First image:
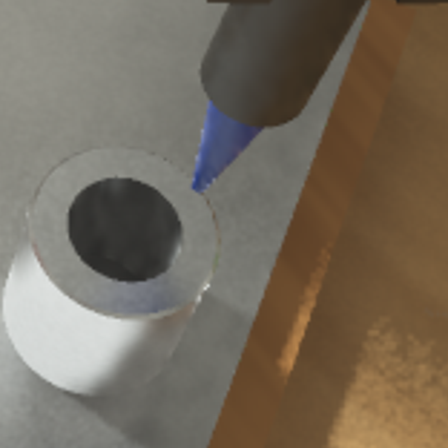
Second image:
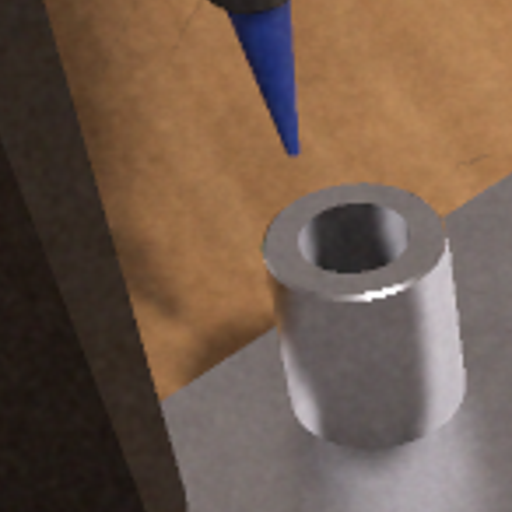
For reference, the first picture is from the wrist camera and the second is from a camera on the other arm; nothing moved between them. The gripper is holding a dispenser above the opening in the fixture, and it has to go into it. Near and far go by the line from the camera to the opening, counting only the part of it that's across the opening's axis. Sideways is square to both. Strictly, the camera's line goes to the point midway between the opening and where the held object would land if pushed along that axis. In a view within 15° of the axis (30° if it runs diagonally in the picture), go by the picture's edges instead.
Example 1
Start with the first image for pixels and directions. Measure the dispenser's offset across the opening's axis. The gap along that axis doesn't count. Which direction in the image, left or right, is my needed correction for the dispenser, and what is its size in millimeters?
Left, 4.6 mm
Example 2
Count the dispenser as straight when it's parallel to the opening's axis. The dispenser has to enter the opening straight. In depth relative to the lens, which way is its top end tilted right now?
Away from the lens
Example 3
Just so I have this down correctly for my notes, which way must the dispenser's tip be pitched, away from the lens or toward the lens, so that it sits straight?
Away
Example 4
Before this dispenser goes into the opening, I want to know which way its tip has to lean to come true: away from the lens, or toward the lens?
Away from the lens
